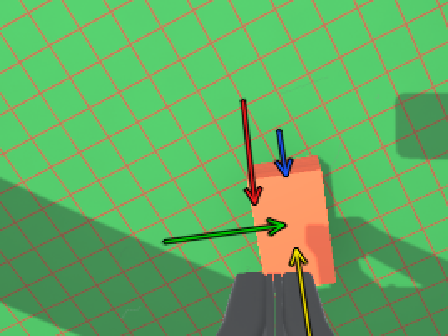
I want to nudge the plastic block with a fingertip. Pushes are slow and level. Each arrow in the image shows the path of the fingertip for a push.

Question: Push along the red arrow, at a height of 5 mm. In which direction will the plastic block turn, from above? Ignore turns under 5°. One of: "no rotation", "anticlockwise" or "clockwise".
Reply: anticlockwise
